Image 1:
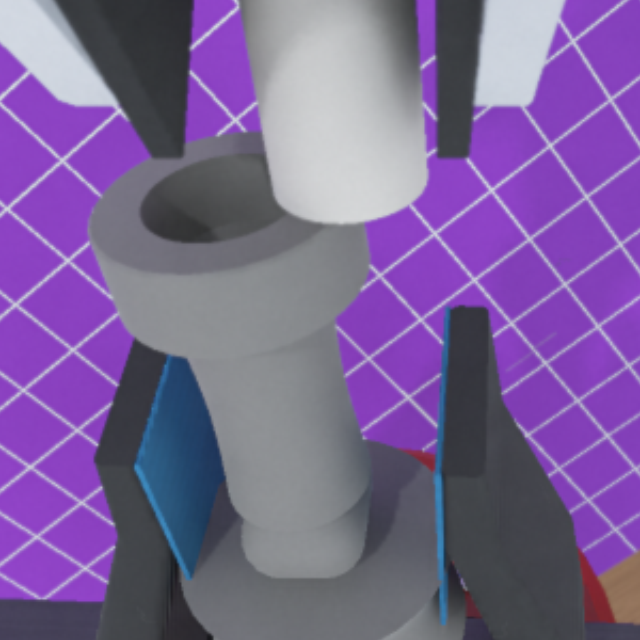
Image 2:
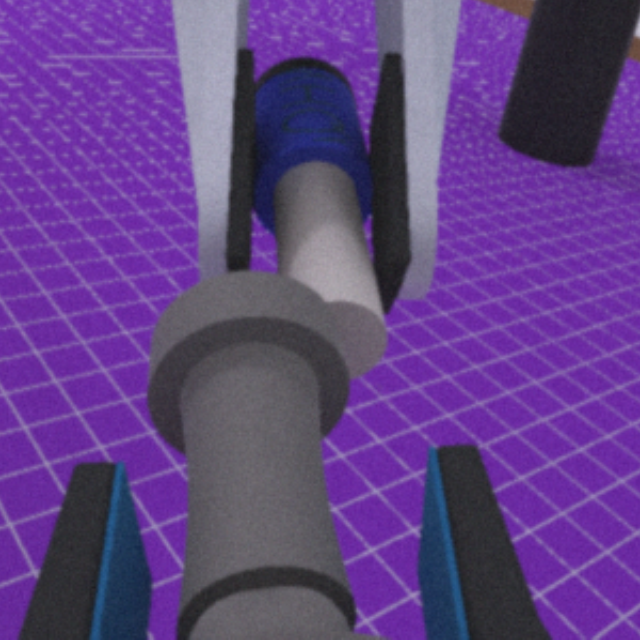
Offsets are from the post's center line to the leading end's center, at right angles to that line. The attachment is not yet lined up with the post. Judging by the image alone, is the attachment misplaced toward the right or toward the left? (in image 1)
Toward the left

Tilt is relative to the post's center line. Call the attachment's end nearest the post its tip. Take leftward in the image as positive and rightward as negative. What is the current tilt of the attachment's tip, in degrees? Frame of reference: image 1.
2°

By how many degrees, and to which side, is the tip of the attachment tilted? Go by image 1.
2° to the left

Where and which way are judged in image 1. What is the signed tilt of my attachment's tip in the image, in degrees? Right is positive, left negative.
-2°
